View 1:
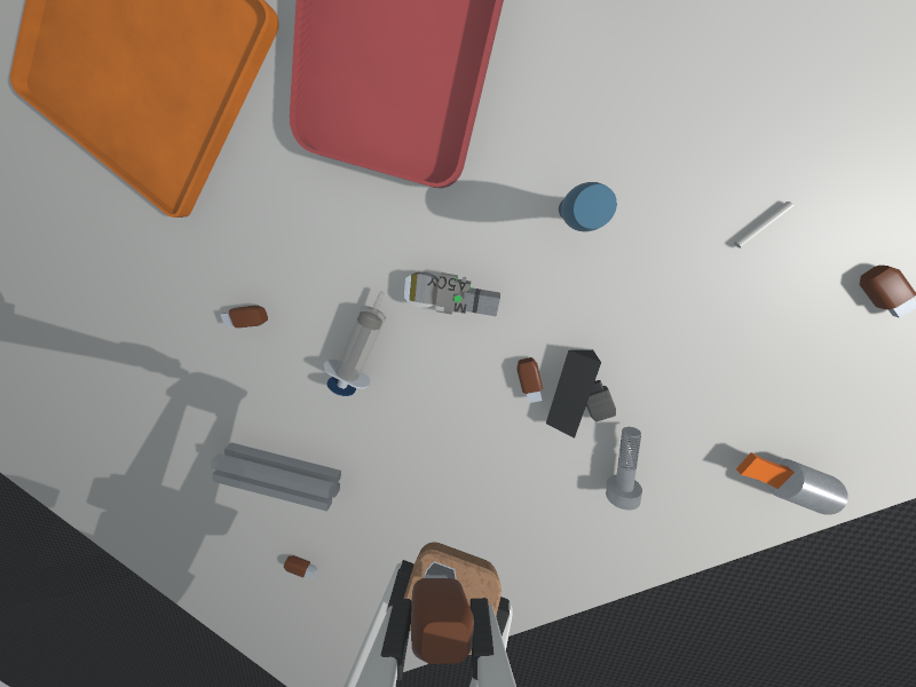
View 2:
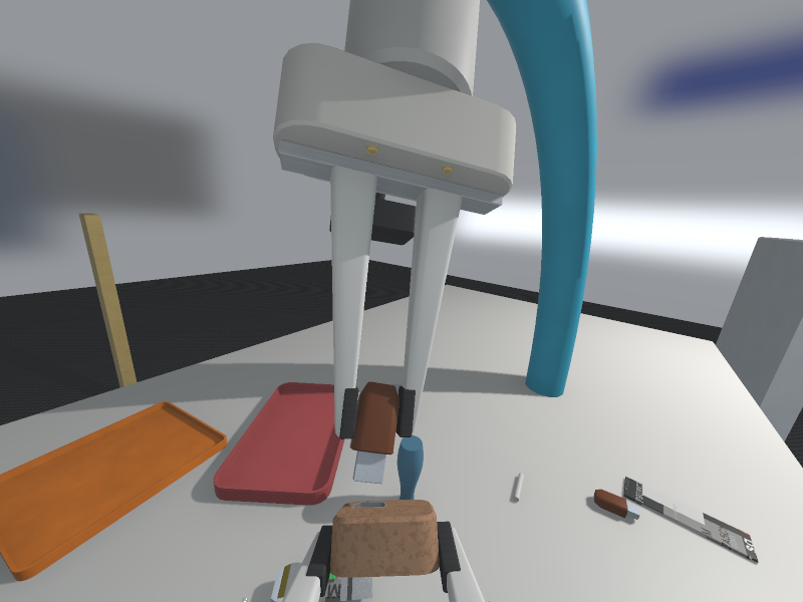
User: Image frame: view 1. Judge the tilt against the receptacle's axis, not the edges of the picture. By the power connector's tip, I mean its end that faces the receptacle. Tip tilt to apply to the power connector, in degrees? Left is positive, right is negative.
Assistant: -9°
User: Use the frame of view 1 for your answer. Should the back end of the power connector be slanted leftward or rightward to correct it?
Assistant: It should be slanted leftward.
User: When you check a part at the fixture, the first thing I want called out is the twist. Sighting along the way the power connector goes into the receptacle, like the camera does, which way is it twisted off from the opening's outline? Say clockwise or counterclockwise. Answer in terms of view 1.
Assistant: counterclockwise
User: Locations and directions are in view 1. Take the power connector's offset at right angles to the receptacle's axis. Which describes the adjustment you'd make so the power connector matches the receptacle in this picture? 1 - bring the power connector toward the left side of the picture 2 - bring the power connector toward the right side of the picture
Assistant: 2
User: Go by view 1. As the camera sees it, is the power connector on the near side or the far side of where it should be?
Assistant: the far side
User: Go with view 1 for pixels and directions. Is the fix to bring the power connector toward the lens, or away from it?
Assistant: Toward the lens, 1 mm.
